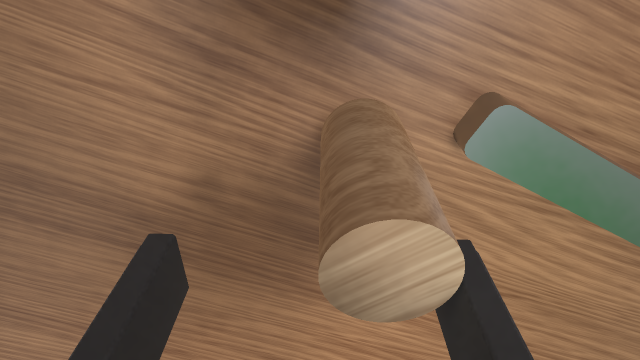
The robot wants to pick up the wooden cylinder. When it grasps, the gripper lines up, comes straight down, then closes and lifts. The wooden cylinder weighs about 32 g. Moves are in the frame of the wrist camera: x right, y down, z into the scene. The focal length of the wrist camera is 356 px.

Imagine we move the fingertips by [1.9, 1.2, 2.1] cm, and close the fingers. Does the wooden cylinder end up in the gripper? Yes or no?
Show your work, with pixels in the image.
Open fingertips: [264, 285] and [471, 289]
Their height above the table: 4.3 cm
Way in: clear.
Between the pads: nothing. They close 0.9 cm to the side of it.
Answer: No

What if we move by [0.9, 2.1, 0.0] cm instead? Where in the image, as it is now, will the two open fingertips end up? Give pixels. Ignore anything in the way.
[215, 341] and [467, 346]

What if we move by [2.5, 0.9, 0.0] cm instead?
[276, 294] and [528, 299]

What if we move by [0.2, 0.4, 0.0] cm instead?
[191, 276] and [444, 281]
